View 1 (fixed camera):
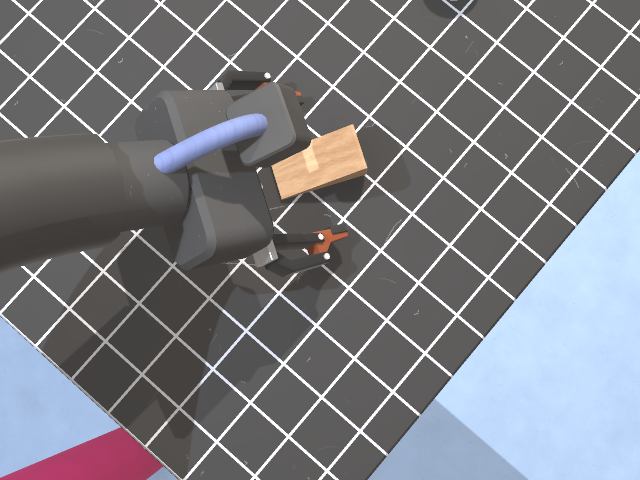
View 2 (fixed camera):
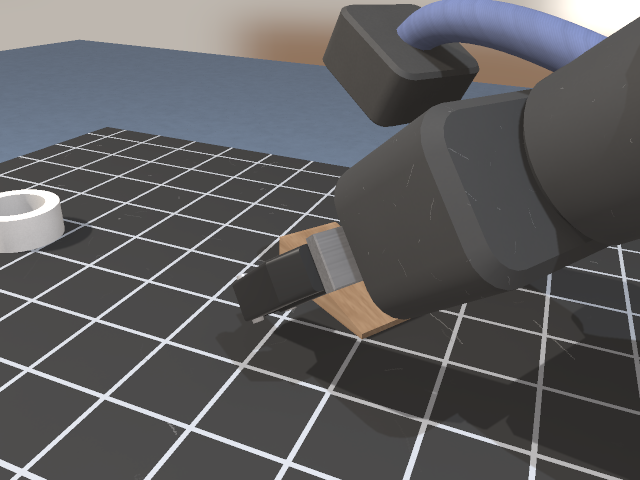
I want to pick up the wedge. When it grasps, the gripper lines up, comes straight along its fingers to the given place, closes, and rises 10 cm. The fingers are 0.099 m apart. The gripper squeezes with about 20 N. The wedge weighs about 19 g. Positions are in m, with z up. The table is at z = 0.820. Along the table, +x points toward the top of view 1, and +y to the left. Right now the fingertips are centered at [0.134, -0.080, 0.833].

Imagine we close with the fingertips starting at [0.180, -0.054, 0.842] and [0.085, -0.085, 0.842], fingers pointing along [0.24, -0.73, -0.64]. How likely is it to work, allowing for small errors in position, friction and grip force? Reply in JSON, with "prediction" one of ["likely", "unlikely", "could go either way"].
{"prediction": "unlikely"}
